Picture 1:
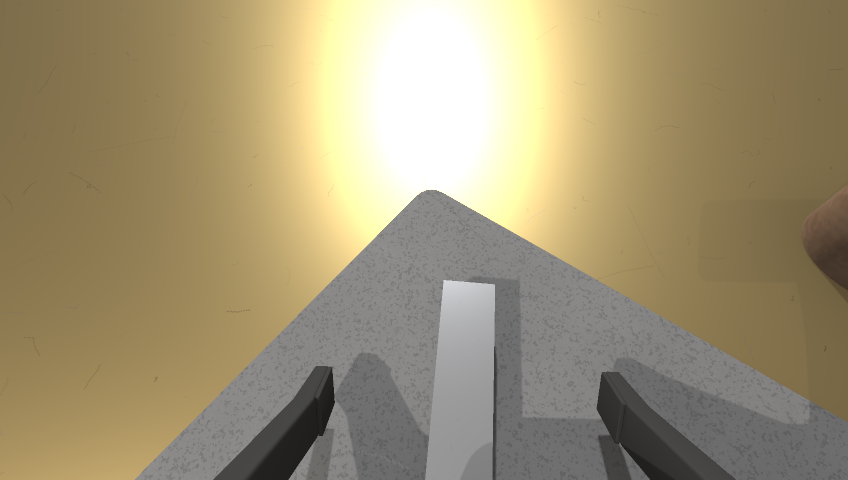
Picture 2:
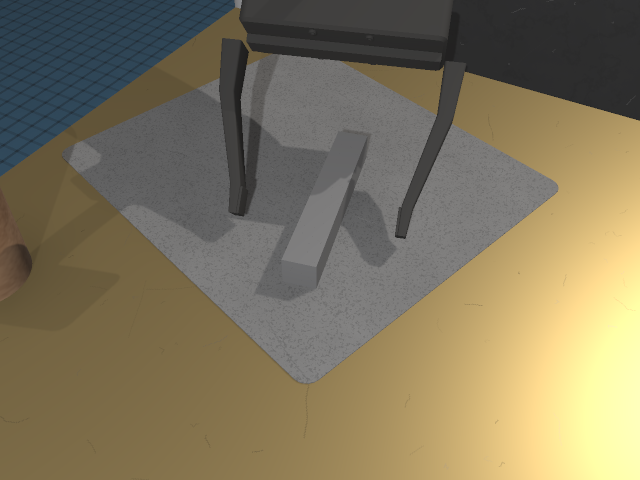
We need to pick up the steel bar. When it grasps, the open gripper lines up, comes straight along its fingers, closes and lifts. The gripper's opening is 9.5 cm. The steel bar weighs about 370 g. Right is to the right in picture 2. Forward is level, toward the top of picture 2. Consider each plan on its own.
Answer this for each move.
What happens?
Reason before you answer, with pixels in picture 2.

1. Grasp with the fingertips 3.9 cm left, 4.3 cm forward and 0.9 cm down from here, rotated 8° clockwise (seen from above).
Open fingertips: [193, 174] and [326, 206]
Their height above the table: 0.3 cm
Way in: a finger hits the steel bar at [350, 160].
Answer: A finger hits the steel bar on the way in.

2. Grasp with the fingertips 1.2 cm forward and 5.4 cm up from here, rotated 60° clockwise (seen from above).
Open fingertips: [291, 96] and [346, 195]
Their height above the table: 6.5 cm
Way in: clear.
Between the pads: nothing. They close 5.3 cm to the side of it.
Answer: The fingers miss it, and close on air.

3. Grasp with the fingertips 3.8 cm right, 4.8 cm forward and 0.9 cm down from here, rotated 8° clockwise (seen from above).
Open fingertips: [306, 169] and [444, 201]
Their height above the table: 0.2 cm
Way in: a finger hits the table at [303, 163].
Answer: A finger hits the table on the way in.

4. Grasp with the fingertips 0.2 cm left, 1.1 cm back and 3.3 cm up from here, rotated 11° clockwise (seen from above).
Open fingertips: [237, 175] and [393, 219]
Their height above the table: 4.5 cm
Way in: clear.
Between the pads: nothing. They close 2.6 cm to the side of it.
Answer: The fingers miss it, and close on air.
